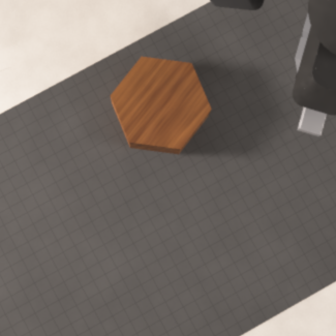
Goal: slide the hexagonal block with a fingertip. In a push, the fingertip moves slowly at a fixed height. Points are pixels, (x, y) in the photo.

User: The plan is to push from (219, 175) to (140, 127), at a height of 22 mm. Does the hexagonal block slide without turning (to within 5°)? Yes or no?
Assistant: No
